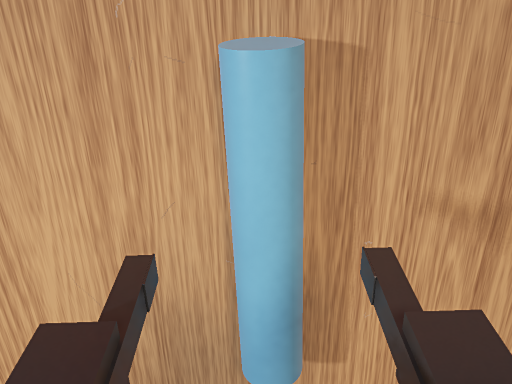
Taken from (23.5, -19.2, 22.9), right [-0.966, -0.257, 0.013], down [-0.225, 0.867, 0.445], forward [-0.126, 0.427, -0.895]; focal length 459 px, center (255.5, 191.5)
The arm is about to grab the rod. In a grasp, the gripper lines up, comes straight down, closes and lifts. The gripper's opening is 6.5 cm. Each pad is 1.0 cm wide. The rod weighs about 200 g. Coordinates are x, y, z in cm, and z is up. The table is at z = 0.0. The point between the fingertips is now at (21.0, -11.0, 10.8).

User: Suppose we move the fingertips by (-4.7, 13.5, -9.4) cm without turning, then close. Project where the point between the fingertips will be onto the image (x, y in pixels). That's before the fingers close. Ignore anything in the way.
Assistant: (272, 361)

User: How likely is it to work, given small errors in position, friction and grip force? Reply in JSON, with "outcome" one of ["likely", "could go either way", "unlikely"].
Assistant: {"outcome": "could go either way"}

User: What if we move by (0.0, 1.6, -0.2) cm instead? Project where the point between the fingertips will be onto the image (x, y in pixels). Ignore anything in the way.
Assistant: (246, 298)

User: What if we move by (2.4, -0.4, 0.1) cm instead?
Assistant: (186, 238)
